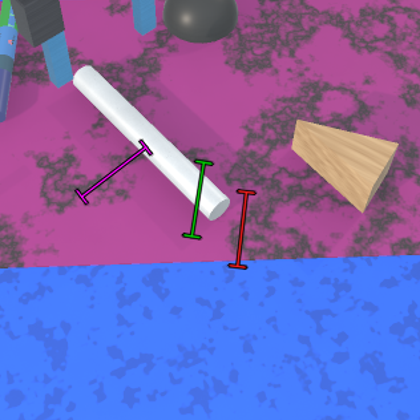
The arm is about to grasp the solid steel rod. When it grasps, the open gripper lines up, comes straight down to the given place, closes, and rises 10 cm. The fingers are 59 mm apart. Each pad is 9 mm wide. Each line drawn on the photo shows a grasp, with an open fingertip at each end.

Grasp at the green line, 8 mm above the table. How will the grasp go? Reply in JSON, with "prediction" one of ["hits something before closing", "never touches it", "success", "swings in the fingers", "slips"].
{"prediction": "swings in the fingers"}
